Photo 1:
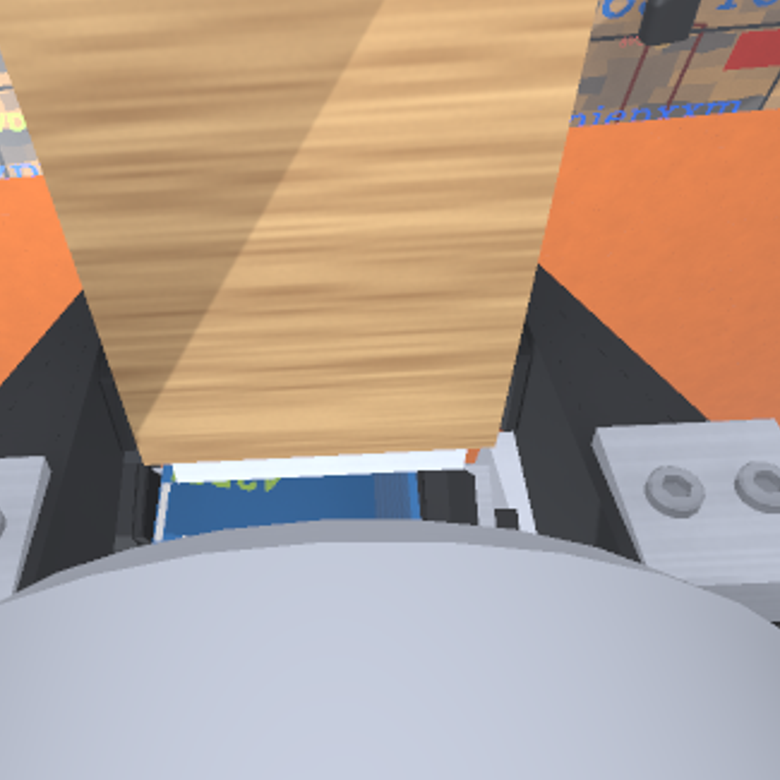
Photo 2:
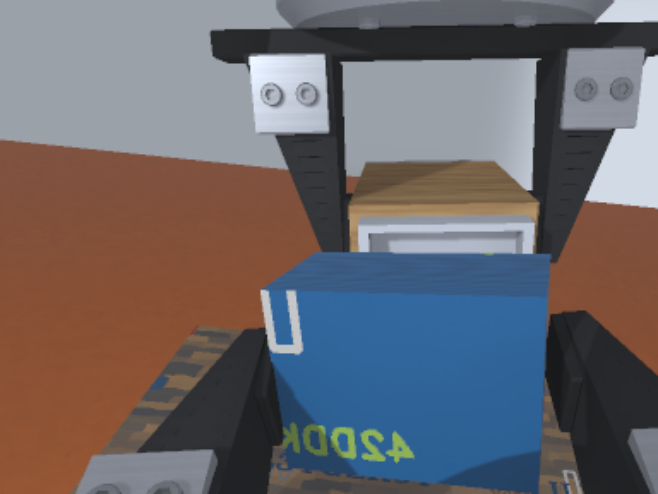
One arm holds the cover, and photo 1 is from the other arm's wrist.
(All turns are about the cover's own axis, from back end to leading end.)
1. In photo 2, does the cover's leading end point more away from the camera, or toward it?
away
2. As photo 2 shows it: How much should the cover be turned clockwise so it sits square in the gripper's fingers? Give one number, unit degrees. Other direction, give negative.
-0.2
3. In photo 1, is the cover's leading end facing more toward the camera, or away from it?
toward
